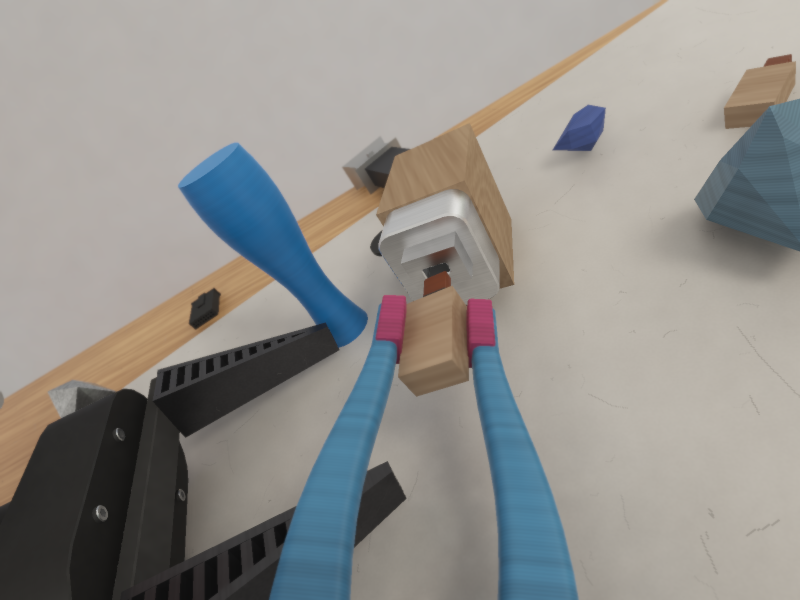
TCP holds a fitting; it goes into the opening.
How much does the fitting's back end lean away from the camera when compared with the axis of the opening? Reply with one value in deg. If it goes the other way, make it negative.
-2
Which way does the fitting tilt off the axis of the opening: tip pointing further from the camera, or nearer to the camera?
further
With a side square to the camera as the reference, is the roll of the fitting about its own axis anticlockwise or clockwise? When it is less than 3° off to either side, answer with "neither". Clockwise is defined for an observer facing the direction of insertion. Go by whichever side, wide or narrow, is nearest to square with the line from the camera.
anticlockwise
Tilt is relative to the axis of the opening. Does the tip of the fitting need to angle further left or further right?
Further right
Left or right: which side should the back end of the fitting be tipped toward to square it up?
Left
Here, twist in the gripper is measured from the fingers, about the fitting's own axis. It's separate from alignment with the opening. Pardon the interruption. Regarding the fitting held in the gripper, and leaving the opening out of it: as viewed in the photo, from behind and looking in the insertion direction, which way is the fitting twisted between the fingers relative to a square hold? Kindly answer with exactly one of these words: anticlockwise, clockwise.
anticlockwise
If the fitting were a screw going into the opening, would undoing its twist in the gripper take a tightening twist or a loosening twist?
It would take a tightening twist of 31 degrees.
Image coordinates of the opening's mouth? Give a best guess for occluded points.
(436, 271)
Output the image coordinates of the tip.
(437, 278)
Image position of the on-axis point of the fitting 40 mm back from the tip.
(433, 373)
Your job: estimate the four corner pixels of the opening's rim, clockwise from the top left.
(422, 270), (445, 263), (450, 272), (427, 279)
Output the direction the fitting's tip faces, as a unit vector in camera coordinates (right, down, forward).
[0.09, -0.67, 0.74]
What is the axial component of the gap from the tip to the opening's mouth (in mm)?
4.7 mm
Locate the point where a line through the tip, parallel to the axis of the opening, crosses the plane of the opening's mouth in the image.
(438, 269)
